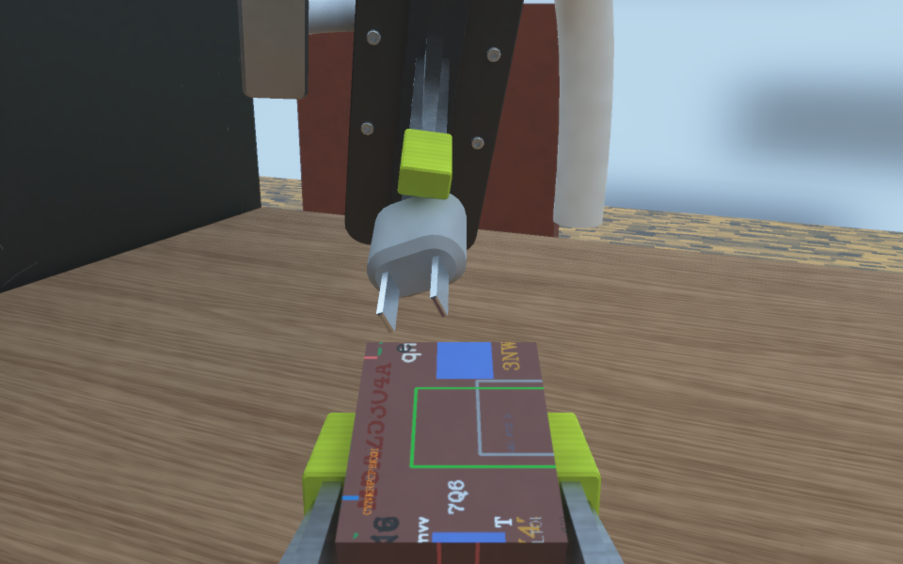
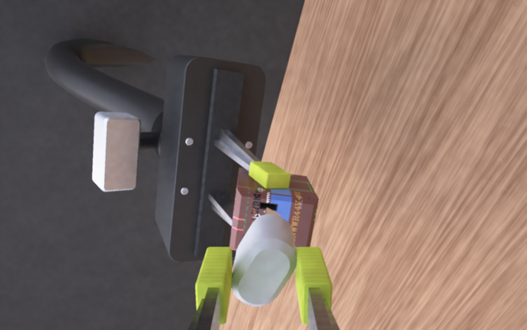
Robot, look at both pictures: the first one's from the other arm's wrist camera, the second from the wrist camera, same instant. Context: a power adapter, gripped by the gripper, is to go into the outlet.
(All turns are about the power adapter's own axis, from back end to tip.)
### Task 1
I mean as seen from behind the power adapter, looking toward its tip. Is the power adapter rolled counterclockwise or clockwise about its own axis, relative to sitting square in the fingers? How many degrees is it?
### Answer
Clockwise, 30°
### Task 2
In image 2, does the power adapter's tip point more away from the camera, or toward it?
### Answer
Away
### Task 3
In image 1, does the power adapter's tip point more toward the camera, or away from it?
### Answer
Toward
